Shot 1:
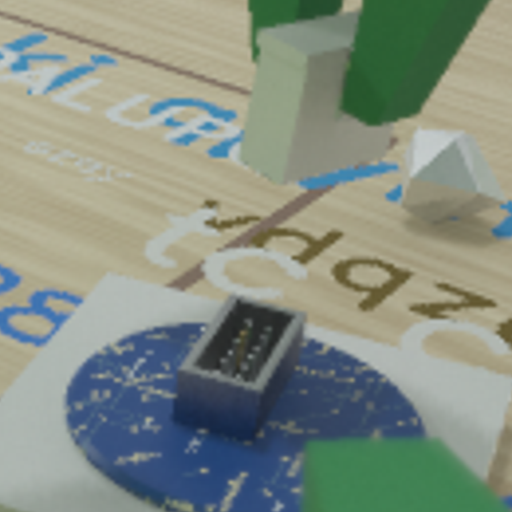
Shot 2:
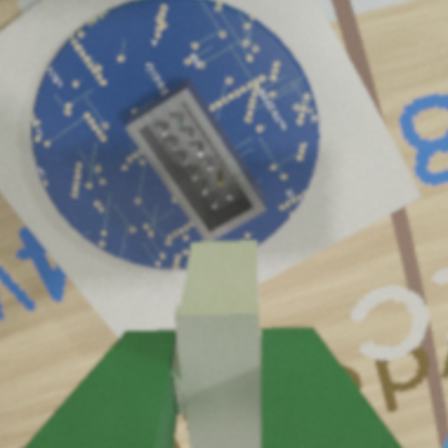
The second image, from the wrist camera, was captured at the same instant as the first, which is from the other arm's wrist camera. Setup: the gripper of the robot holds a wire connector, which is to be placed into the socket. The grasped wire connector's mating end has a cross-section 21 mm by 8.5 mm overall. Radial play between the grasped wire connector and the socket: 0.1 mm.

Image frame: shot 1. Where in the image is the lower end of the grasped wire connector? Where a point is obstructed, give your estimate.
(312, 160)

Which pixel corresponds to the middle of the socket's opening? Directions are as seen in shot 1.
(245, 339)

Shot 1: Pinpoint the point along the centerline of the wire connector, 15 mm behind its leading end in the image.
(335, 58)

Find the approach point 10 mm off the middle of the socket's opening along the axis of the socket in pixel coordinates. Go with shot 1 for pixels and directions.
(255, 277)

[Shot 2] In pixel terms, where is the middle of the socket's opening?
(197, 169)

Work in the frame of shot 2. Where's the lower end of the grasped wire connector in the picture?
(228, 308)

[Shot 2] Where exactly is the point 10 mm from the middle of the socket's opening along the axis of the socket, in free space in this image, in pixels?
(194, 191)

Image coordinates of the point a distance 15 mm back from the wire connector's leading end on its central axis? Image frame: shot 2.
(223, 375)

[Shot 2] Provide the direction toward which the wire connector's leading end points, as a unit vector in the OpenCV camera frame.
[0.03, -0.53, 0.85]

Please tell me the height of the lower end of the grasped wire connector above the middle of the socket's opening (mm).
22.8 mm

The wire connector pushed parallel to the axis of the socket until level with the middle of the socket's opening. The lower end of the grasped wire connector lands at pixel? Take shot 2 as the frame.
(227, 239)

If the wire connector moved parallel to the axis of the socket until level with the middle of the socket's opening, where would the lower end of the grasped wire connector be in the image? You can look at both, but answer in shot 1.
(287, 303)

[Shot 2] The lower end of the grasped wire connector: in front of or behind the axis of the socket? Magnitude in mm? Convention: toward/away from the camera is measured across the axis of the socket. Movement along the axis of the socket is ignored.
Behind, 12.2 mm

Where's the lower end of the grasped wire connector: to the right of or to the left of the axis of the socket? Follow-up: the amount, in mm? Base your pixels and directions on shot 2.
Right, 5.5 mm

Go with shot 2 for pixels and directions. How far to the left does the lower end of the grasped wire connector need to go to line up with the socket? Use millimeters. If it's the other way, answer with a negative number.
+5.5

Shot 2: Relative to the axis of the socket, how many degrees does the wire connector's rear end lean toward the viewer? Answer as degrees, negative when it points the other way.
-2

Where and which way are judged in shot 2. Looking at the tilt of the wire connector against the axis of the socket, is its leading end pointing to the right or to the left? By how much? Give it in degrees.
Right, 2°

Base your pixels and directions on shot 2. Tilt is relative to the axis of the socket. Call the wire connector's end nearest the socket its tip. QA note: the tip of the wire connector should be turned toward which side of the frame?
Left

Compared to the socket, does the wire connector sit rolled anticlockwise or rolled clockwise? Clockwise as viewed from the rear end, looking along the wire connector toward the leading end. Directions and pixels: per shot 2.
Clockwise

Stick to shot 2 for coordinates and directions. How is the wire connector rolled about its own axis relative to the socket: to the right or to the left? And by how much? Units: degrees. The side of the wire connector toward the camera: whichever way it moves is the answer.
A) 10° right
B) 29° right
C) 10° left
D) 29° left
B
